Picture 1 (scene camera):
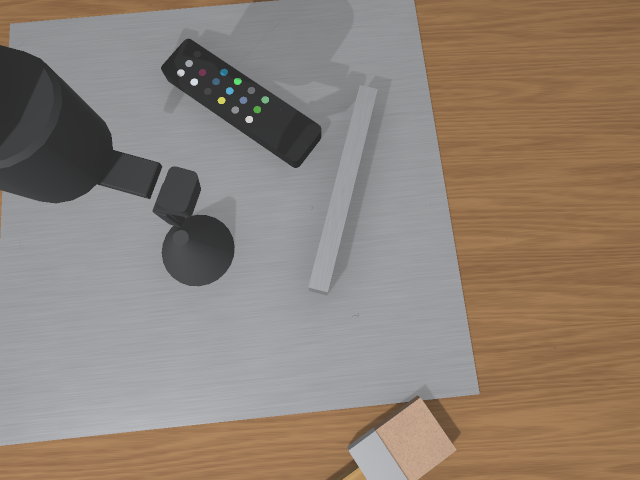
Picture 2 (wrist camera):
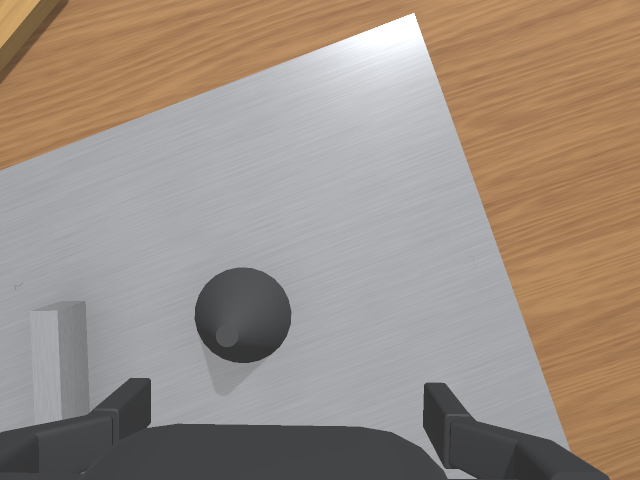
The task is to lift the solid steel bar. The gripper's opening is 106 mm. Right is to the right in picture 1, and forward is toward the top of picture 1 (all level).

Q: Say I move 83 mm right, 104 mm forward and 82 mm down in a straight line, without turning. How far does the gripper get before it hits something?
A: All the way
